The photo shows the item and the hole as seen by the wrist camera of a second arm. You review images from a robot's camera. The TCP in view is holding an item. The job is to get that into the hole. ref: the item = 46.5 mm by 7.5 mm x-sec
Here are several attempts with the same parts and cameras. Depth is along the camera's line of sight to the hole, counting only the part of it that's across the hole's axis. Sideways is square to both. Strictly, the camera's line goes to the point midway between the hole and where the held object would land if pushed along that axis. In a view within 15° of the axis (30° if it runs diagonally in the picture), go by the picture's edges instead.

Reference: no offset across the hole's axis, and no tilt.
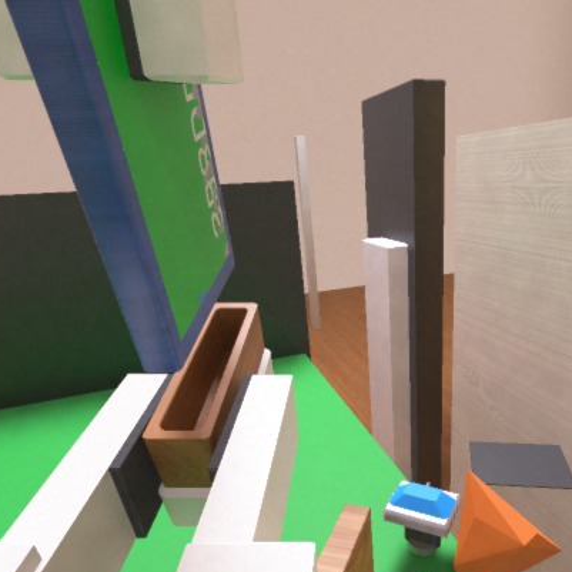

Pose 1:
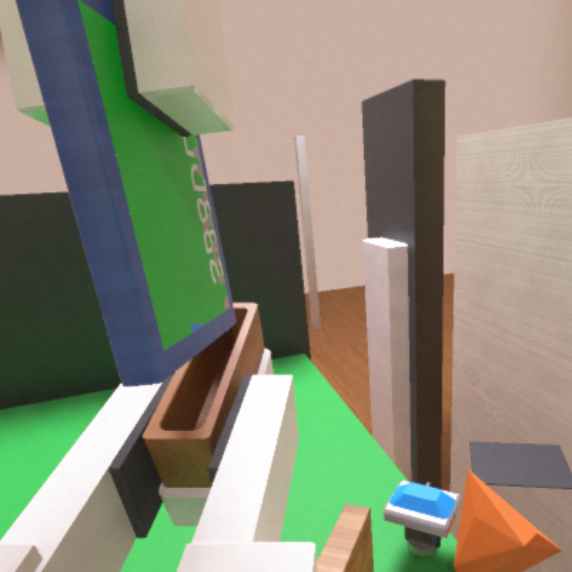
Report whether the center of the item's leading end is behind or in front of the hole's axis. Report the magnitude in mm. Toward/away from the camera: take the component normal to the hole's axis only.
8.3 mm in front
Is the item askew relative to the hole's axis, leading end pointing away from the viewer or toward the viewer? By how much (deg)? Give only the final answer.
21.6 degrees toward
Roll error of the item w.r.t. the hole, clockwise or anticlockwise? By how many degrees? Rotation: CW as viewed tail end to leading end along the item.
0.0 degrees
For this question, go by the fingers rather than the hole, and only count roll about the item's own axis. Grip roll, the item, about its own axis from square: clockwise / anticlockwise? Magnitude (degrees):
0.0 degrees
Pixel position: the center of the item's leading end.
(191, 348)
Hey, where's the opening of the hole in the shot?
(210, 358)
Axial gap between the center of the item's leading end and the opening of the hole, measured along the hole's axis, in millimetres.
10.1 mm

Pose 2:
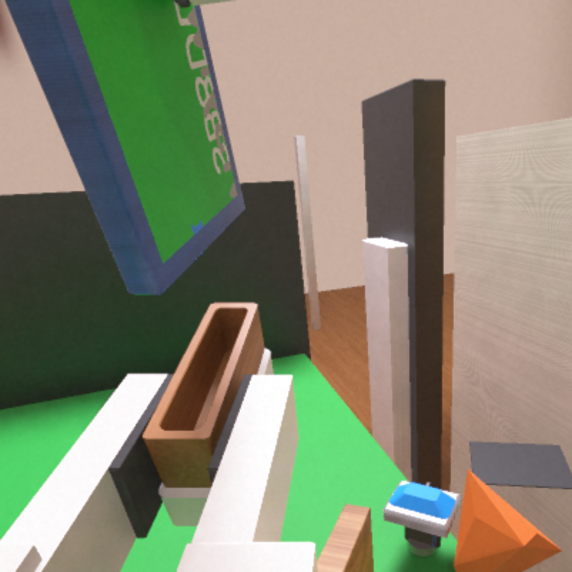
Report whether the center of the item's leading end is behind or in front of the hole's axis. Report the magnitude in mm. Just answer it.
8.6 mm behind
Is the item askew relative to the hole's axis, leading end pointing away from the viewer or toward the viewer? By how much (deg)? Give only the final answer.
1.4 degrees toward
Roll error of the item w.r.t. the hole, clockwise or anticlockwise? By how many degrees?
8.4 degrees clockwise
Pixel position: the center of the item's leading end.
(196, 244)
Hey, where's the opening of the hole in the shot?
(210, 358)
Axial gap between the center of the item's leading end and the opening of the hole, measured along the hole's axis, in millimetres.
27.1 mm

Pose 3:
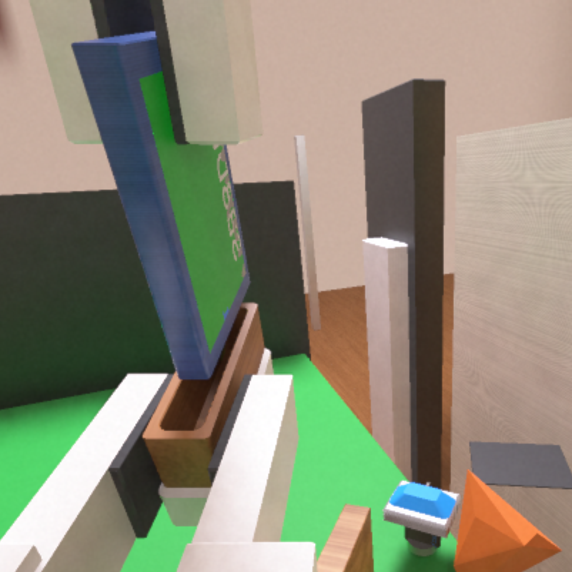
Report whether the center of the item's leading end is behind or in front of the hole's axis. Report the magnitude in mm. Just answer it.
10.7 mm behind
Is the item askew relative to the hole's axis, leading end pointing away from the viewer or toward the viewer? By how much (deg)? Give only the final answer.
0.0 degrees
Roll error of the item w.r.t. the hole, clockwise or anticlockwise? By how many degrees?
0.0 degrees
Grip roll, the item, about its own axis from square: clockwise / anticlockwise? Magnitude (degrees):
0.0 degrees
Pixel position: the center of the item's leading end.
(219, 323)
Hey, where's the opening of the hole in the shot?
(210, 358)
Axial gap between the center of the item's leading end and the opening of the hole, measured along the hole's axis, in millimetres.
2.9 mm

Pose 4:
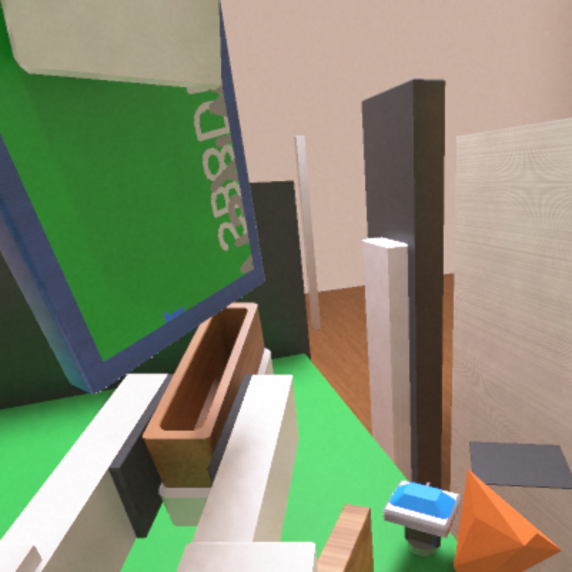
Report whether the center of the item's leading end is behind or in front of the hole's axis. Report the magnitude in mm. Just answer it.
10.8 mm in front
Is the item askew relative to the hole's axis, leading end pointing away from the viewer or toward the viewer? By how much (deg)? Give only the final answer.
0.4 degrees toward
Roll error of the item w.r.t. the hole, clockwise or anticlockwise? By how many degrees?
29.2 degrees clockwise
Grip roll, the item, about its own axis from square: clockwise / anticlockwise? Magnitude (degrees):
26.1 degrees anticlockwise
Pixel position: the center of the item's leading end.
(182, 324)
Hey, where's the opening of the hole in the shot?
(210, 358)
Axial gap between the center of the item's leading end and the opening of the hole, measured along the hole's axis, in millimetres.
18.4 mm

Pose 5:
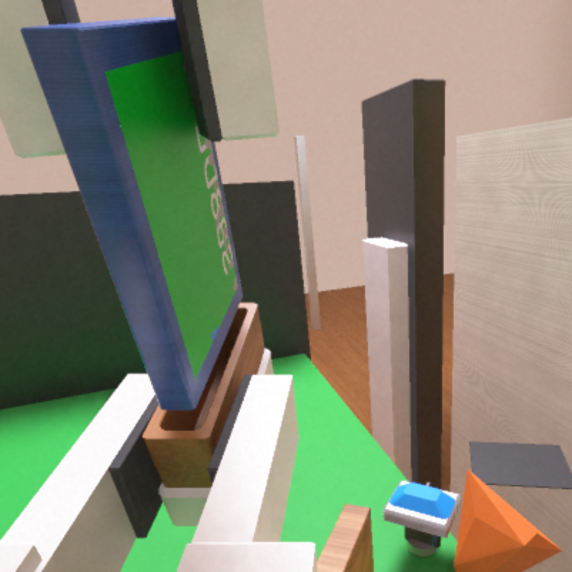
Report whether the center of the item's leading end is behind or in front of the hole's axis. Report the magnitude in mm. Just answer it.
0.8 mm in front
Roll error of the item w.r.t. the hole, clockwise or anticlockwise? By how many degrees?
0.0 degrees
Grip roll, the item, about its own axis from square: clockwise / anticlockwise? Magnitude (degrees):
22.4 degrees clockwise
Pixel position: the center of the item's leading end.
(208, 343)
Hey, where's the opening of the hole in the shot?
(210, 358)
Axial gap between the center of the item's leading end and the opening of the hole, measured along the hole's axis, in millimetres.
5.2 mm

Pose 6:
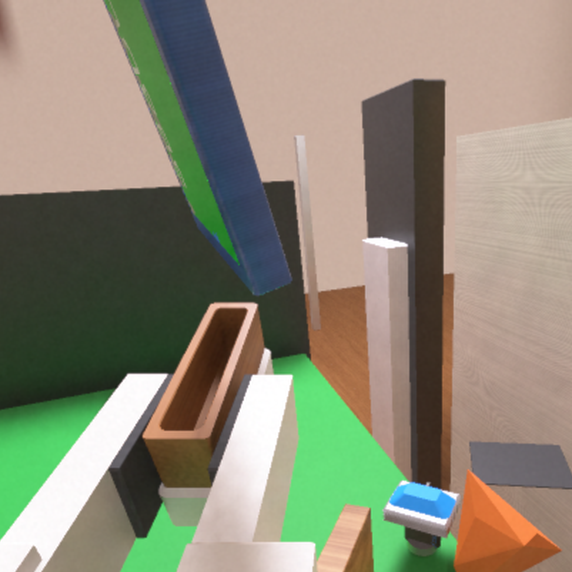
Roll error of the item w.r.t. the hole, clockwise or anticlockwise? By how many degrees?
30.2 degrees anticlockwise
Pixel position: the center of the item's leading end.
(238, 250)
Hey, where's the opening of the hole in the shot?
(210, 358)
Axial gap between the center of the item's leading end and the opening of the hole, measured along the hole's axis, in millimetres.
29.8 mm
